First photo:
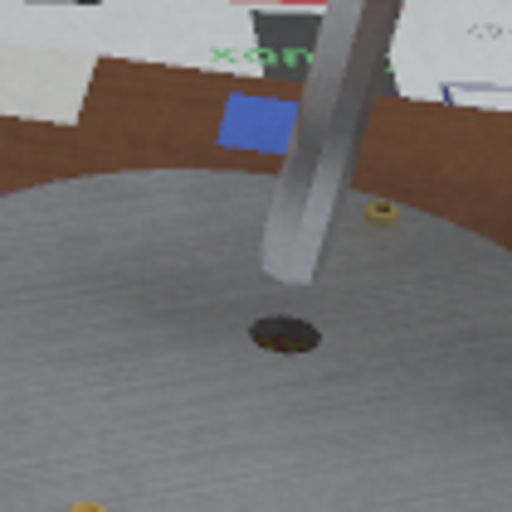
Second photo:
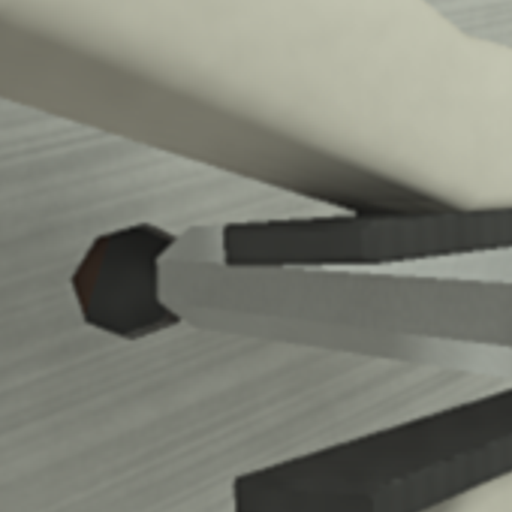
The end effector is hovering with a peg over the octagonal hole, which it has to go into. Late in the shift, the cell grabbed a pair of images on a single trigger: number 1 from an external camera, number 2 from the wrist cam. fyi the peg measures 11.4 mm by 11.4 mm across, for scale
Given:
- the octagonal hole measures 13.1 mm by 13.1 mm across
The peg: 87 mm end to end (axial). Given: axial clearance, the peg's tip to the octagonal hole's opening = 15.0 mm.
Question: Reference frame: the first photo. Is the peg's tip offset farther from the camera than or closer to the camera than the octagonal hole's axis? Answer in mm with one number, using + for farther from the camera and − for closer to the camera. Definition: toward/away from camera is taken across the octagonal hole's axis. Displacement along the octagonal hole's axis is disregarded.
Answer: -1.6
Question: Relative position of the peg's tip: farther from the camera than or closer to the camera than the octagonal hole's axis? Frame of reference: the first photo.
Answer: Closer
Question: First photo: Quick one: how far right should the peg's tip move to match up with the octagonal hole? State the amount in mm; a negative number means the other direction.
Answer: +1.0
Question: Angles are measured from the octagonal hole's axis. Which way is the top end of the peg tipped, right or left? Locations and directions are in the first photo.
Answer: It's tipped right.
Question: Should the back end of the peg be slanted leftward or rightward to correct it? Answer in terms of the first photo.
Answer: It should be slanted leftward.
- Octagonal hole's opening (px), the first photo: (284, 334)
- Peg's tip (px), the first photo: (290, 266)
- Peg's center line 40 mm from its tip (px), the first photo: (348, 60)
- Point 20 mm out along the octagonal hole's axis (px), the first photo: (300, 237)
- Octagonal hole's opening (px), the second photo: (138, 281)
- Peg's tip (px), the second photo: (215, 275)
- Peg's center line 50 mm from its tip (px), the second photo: (447, 294)
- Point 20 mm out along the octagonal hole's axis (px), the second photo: (225, 289)
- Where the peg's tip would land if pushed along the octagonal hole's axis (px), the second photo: (151, 269)
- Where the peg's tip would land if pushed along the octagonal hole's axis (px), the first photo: (278, 338)
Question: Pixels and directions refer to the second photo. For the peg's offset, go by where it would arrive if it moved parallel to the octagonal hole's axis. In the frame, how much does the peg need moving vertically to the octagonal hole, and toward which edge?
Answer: 1.5 mm, toward the bottom edge
